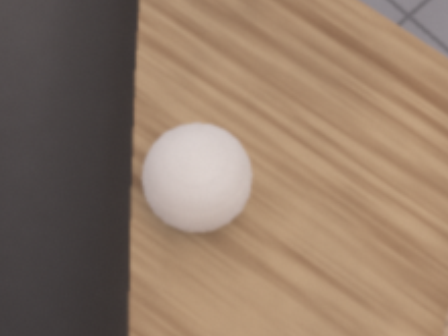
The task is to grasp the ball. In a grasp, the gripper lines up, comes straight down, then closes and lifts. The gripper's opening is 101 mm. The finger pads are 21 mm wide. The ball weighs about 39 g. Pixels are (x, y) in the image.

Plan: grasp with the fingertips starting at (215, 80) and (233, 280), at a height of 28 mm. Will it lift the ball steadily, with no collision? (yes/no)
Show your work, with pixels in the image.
Way in: clear.
The fingers overlap it by 22 mm from their tips.
Width at the pads: 48 mm
Once gripped, the pads press on it about 15° from head-on.
Weight: about 39 g
Center of mass: (197, 177), 12 mm horizontally from the middle of where it's gripped
The pads can hold that.
Answer: yes
